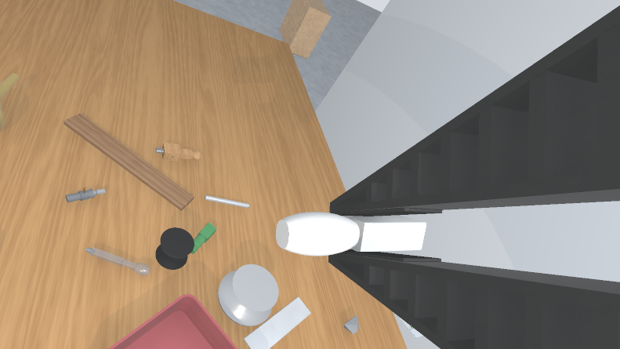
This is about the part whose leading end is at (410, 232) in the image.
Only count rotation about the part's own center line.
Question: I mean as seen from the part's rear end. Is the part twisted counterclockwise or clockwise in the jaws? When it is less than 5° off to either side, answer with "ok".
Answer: Clockwise
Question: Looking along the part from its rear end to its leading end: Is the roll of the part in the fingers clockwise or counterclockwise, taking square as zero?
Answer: Clockwise
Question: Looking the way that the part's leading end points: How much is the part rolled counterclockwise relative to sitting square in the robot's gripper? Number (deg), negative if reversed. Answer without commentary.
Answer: -14
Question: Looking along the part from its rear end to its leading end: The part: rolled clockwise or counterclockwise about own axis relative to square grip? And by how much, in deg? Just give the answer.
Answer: Clockwise, 14°
